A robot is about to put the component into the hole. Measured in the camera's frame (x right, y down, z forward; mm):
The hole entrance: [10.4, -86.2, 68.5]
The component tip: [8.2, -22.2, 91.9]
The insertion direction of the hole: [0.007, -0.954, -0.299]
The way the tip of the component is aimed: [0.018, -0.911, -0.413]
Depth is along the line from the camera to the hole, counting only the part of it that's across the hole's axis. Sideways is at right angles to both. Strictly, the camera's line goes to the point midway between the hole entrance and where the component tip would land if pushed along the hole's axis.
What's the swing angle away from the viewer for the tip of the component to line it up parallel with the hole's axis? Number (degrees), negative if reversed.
6.9
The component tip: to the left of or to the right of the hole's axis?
Left
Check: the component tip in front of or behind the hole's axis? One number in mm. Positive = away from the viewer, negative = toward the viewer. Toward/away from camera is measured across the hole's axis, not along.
3
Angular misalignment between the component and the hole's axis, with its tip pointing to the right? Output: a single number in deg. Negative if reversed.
1.4
